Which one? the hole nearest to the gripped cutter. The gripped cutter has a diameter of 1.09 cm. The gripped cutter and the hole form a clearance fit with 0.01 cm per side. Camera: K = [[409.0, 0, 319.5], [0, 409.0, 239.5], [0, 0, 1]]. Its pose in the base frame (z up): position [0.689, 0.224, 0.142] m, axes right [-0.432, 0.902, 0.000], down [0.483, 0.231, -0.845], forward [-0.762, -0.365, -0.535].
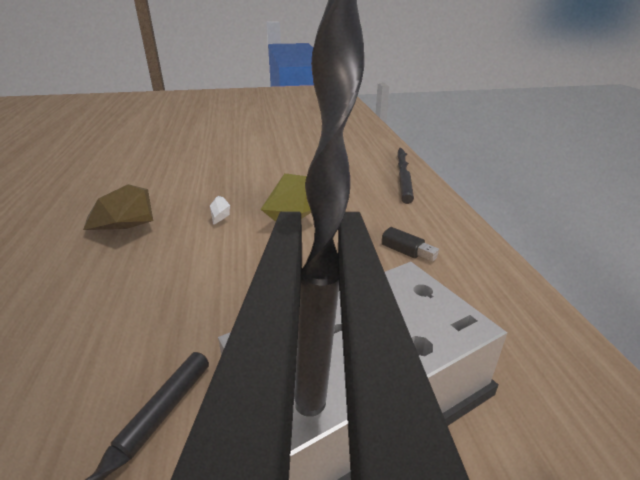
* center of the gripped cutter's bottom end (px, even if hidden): (310, 398)
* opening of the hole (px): (310, 402)
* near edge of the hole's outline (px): (310, 416)
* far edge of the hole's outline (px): (309, 388)
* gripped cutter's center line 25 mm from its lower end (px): (314, 344)
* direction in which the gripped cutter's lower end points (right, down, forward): [-0.07, 0.86, 0.51]
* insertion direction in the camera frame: [0.00, 0.84, 0.53]
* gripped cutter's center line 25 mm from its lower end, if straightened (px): (309, 346)

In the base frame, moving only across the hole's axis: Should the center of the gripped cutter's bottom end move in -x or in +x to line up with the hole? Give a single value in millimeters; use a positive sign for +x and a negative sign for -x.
-2.9

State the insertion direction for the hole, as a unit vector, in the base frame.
[0.00, 0.00, -1.00]

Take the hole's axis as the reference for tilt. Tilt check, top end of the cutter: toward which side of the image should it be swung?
Left

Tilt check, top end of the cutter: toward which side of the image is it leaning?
Right

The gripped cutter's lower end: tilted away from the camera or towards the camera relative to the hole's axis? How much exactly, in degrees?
1° towards

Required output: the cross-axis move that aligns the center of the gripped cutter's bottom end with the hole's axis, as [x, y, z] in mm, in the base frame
[-2.9, -1.6, 0.0]

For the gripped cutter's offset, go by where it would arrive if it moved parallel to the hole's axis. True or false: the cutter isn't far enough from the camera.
True

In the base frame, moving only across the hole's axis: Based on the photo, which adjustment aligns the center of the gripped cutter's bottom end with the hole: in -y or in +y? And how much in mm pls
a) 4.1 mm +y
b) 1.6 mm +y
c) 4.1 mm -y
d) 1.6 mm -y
d
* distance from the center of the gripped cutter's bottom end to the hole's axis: 3.3 mm
